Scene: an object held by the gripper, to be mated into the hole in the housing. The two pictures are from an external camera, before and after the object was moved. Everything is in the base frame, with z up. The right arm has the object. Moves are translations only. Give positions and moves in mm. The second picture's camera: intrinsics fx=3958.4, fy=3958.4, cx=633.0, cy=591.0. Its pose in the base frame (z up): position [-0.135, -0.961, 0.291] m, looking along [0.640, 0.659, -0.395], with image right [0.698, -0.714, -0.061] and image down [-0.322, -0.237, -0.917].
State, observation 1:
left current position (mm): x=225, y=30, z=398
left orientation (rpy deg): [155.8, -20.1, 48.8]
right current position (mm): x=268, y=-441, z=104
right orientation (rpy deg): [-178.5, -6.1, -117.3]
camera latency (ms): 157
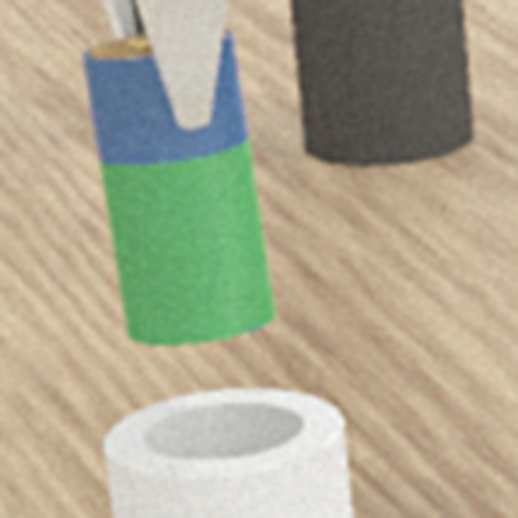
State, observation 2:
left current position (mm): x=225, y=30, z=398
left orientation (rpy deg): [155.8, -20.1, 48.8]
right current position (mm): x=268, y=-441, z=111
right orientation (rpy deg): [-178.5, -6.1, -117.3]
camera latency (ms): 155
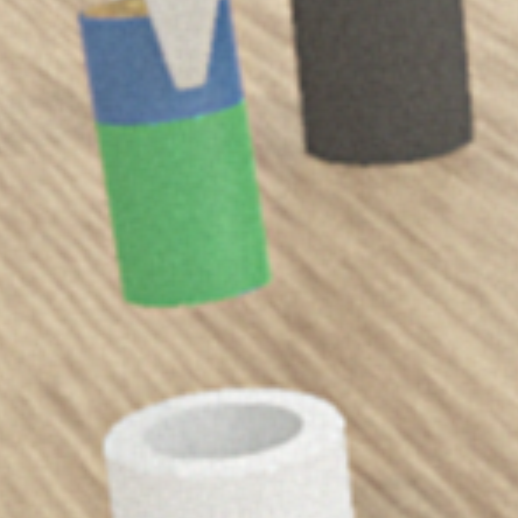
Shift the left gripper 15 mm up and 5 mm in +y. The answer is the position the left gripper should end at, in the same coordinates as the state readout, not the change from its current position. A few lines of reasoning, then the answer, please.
Now at x=225, y=30, z=398
Move by x=0, y=5, z=15
x: 225 + 0 = 225
y: 30 + 5 = 35
z: 398 + 15 = 413
Final answer: x=225, y=35, z=413
